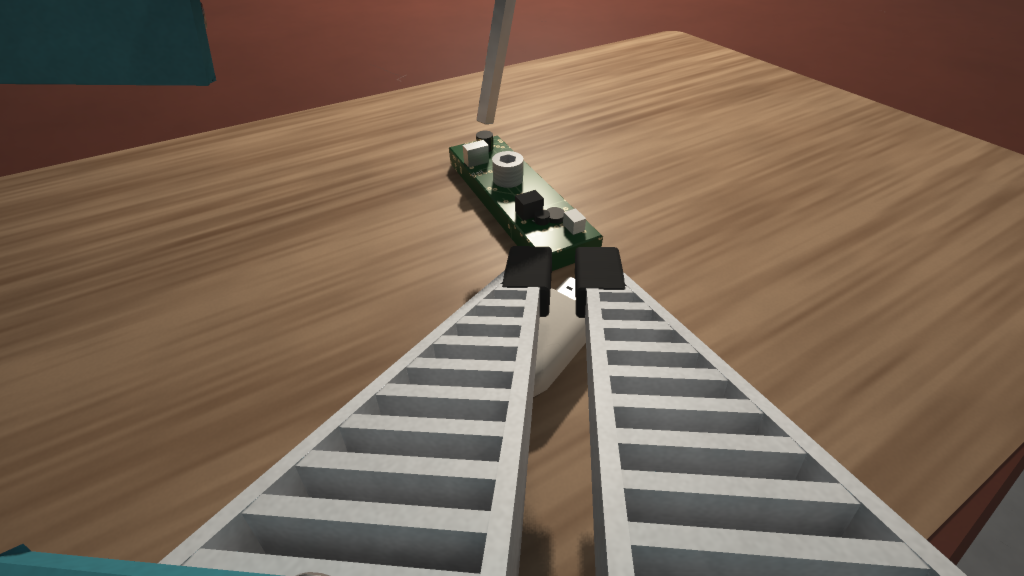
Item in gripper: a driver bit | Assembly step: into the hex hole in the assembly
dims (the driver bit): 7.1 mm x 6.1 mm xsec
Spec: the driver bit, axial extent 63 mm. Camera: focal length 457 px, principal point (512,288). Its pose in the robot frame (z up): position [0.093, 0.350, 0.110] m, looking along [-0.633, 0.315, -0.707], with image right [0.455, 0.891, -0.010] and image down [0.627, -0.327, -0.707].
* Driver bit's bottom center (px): (484,121)
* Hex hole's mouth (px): (507,158)
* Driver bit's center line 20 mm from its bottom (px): (494,62)
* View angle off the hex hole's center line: 61 degrees
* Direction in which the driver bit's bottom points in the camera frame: [-0.20, 0.74, 0.64]
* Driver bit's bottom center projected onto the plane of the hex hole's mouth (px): (487,171)
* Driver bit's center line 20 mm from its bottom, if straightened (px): (481,62)
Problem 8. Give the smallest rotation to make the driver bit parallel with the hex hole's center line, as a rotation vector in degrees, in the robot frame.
[13, -2, 0]
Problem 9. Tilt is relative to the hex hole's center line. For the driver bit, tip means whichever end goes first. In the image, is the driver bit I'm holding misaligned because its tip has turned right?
No
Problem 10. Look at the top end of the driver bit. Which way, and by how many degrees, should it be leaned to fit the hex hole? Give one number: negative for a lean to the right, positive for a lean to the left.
+12°
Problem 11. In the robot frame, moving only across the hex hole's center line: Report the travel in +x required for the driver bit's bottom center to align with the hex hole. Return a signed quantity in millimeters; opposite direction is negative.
-5.2
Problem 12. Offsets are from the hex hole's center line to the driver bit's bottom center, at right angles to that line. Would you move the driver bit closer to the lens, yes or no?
No
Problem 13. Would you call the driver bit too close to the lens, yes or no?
Yes
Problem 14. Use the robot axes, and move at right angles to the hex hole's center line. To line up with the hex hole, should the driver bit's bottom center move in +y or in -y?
+y
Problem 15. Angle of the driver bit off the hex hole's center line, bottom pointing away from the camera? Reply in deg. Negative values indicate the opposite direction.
-4
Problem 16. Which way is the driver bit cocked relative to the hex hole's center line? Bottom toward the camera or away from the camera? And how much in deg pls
Toward, 4 degrees
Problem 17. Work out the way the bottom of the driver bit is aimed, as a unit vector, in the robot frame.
[-0.03, -0.22, -0.97]
